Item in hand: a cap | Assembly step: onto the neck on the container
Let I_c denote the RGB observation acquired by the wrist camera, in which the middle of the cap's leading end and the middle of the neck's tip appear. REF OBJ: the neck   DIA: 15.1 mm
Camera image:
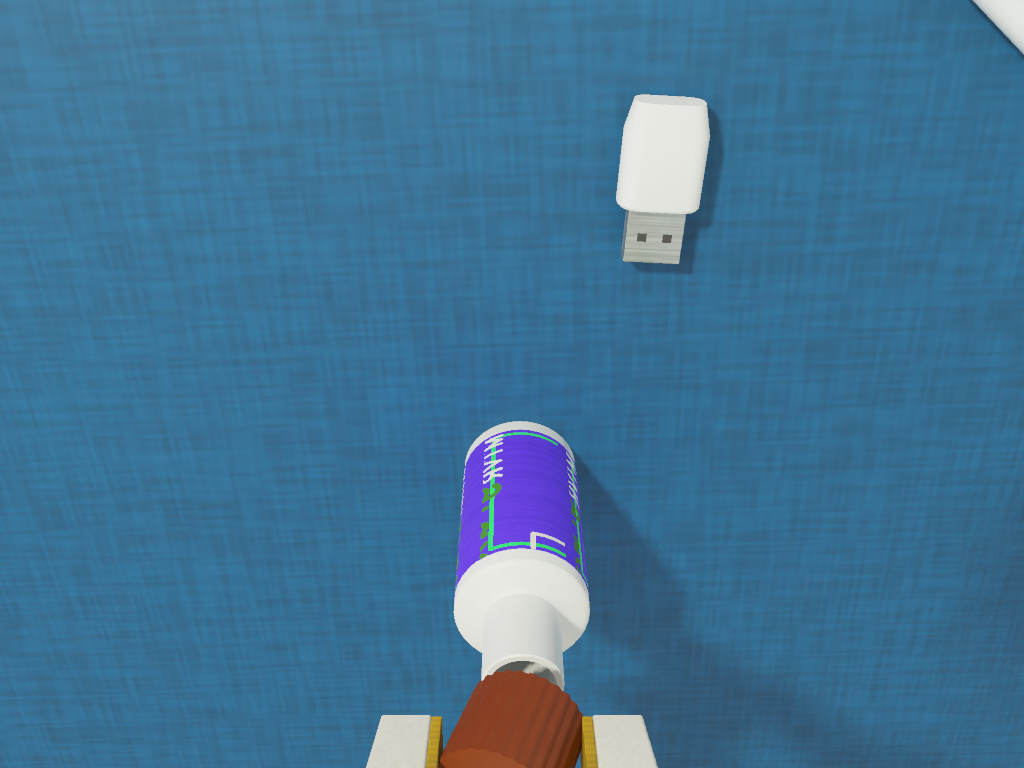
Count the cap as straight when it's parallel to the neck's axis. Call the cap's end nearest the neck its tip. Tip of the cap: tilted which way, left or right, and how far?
19.1° to the right
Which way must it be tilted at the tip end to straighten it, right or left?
left
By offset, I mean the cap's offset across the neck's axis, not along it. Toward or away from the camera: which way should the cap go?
Away from the camera
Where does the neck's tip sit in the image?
(522, 685)
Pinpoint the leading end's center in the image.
(528, 716)
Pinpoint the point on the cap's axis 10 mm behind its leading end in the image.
(509, 761)
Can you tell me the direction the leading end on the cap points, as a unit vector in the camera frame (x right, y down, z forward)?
[0.33, -0.46, 0.83]
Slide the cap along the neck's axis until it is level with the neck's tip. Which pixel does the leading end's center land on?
(527, 682)
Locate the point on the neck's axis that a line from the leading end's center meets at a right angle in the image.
(523, 719)
